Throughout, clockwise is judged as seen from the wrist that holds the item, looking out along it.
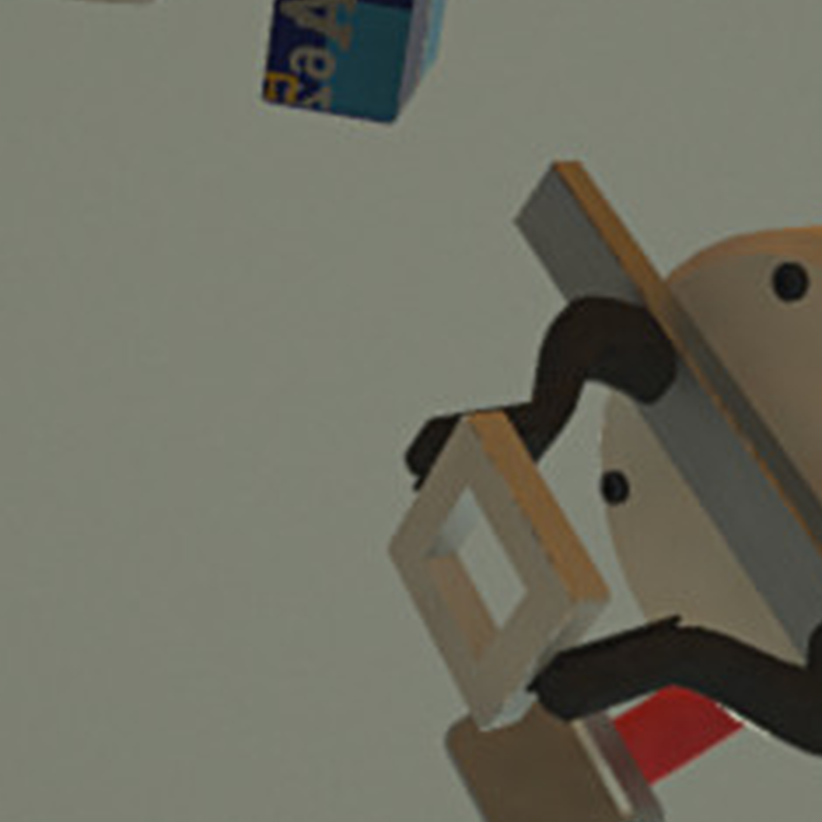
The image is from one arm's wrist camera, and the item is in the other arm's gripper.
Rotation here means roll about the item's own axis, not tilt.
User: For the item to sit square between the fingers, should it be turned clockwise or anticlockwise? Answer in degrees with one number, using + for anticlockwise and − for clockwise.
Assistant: 3
